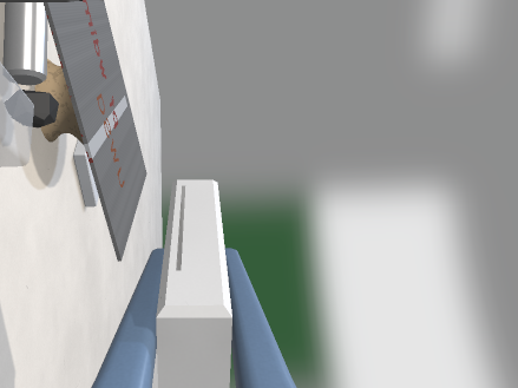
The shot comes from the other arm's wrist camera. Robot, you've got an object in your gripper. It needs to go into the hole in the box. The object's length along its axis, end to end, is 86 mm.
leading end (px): (135, 209)
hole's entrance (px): (181, 220)
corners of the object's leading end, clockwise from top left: (144, 176), (146, 175), (122, 258), (118, 258)
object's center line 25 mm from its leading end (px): (113, 125)
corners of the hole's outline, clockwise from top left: (181, 186), (185, 186), (181, 268), (176, 268)
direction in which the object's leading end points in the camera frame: [0.19, 0.93, 0.32]
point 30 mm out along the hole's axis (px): (181, 132)
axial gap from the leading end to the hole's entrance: 12 mm
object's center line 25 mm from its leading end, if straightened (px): (131, 124)
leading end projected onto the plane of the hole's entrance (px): (137, 245)
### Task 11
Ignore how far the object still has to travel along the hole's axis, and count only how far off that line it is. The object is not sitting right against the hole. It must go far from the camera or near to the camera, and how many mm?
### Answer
Far from the camera, by 14 mm.
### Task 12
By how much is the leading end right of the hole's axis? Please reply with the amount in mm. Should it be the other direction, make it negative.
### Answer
-14
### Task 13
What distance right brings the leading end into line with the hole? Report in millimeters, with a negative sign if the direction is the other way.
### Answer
+14
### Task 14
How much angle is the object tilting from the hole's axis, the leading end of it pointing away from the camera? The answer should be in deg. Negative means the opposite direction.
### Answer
-3
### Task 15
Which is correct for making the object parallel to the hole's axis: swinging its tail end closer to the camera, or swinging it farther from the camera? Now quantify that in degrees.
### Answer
3° closer
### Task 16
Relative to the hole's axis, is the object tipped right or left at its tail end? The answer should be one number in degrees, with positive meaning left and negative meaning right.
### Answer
+11
